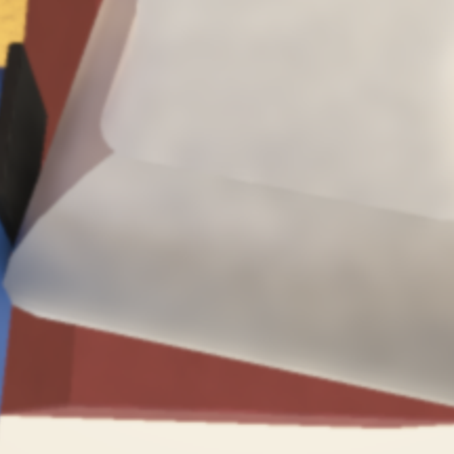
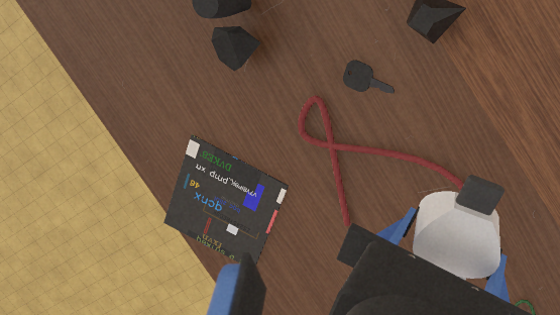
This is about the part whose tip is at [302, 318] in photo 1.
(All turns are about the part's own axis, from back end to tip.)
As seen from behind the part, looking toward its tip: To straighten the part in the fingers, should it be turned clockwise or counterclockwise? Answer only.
counterclockwise
